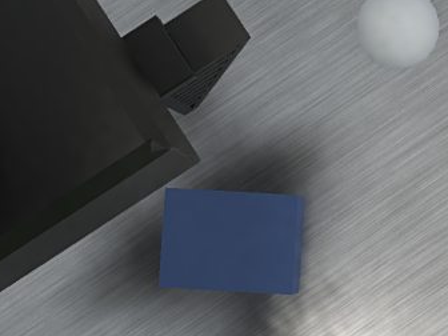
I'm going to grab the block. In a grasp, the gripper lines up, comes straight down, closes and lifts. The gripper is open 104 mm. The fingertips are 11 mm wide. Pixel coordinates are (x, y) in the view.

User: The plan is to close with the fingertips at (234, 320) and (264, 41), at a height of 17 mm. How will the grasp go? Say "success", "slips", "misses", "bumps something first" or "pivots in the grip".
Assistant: success
